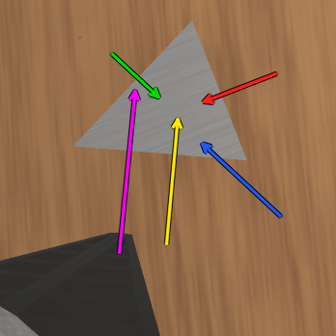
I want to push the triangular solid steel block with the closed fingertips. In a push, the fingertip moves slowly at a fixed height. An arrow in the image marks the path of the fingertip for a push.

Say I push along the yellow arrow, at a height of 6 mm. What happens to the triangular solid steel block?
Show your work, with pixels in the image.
The push goes from [166, 244] to [177, 119].
In the image, it goes mostly up.
The center of mass is at [176, 111].
The push's line passes through the center of mass.
Pushing up, through the center of mass, slides it with almost no turn.
Answer: It slides along with almost no turn.
